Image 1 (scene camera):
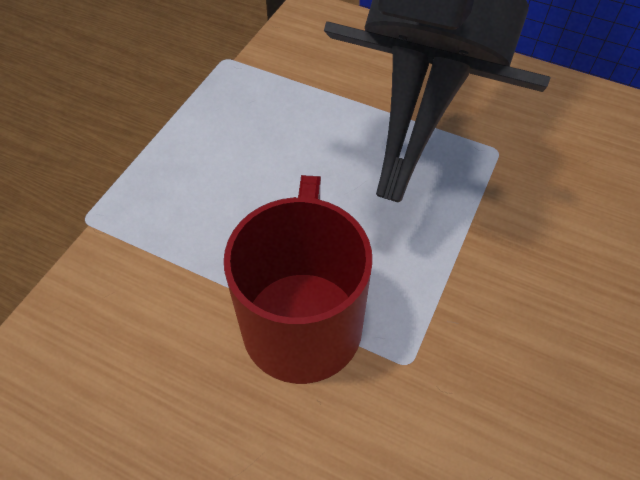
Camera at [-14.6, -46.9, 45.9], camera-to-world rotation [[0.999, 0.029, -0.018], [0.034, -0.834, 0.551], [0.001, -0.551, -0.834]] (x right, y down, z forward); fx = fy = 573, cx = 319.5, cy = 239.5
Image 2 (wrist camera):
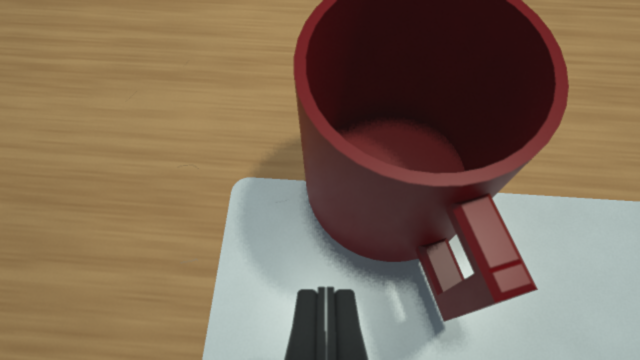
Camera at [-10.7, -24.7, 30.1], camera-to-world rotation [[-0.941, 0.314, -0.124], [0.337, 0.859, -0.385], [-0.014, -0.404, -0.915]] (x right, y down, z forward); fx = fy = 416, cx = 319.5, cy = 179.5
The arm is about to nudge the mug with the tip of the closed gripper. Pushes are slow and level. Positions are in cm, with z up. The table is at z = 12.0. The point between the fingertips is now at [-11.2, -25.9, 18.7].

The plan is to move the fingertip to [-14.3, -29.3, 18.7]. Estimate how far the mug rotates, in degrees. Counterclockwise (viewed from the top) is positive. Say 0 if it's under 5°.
0

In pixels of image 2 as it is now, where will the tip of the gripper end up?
[387, 165]

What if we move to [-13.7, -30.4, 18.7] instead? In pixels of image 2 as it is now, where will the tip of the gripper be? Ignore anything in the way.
[354, 140]

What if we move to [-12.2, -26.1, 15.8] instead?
[354, 304]
